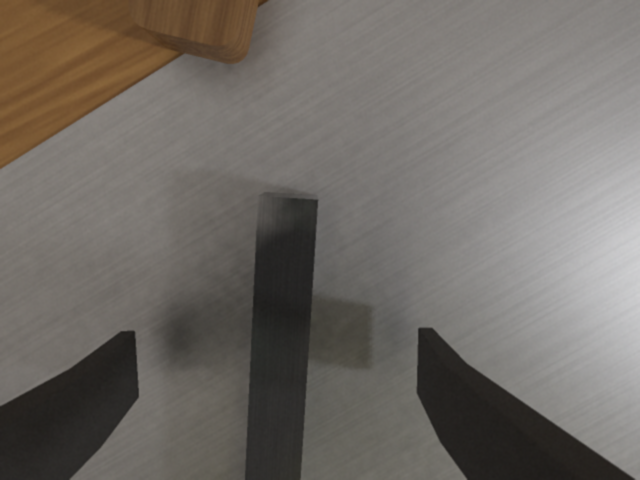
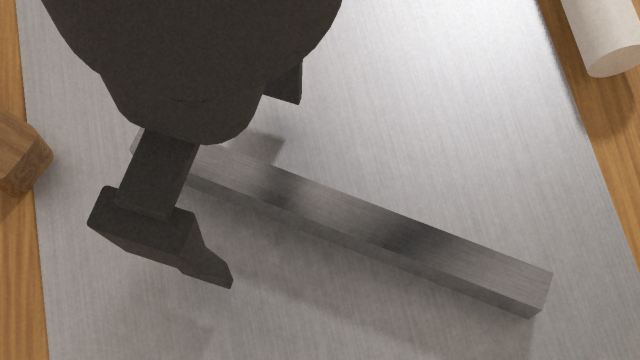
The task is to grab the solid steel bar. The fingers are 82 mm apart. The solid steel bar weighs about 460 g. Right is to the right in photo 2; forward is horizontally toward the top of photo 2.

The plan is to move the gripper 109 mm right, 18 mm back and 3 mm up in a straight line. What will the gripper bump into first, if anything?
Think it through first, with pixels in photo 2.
Path of the gripper's tip: (244, 181) to (507, 222)
Height above the table: 13 mm to 16 mm
Nothing is in the way.
Answer: Nothing
